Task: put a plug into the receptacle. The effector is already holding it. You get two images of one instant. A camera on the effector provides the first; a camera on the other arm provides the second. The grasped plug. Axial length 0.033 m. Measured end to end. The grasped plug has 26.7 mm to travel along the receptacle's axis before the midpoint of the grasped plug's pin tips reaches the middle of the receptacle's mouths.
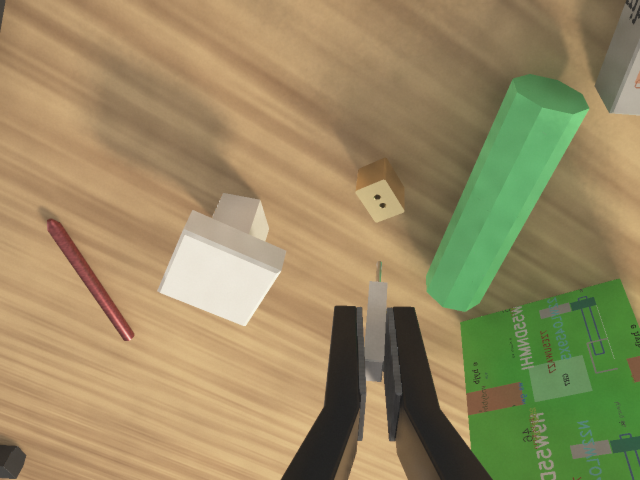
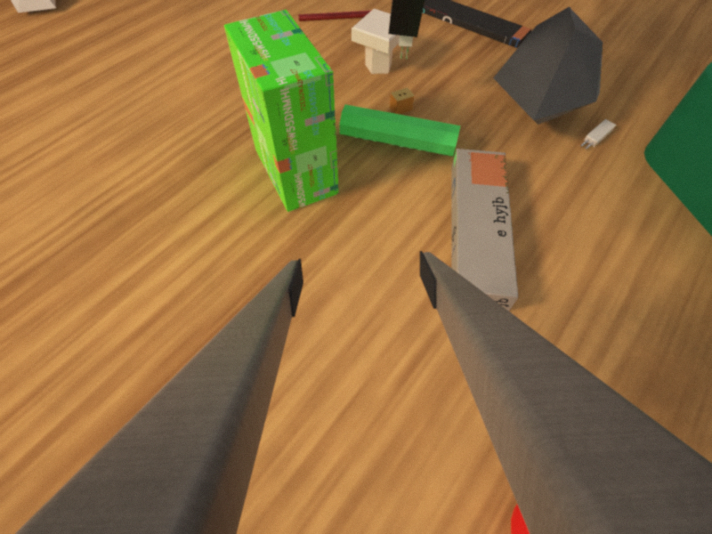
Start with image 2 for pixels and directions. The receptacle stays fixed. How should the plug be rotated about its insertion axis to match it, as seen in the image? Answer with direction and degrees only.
counterclockwise 31.1 degrees

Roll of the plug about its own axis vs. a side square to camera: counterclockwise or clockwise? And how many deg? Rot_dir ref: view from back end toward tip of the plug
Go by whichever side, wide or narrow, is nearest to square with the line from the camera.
Unclear from this view: somewhere between 31.0° clockwise and 20.0° counterclockwise. A closer look or another angle would help.

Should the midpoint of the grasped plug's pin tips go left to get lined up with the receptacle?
No

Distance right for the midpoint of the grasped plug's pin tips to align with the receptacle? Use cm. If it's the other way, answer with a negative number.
+0.16

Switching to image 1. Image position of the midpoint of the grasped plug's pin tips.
(379, 267)

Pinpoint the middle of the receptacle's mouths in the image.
(380, 201)

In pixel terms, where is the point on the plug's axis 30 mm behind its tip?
(373, 359)

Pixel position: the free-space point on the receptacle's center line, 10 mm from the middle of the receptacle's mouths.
(378, 222)

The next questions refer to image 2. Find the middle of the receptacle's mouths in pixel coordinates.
(402, 94)

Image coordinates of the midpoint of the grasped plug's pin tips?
(403, 58)

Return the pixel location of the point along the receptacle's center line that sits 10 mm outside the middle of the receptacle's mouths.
(403, 81)

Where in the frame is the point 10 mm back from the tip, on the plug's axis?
(405, 42)

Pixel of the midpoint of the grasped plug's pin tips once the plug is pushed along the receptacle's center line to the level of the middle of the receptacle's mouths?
(400, 94)

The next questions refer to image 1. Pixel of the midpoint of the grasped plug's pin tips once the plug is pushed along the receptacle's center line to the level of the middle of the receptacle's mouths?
(382, 206)
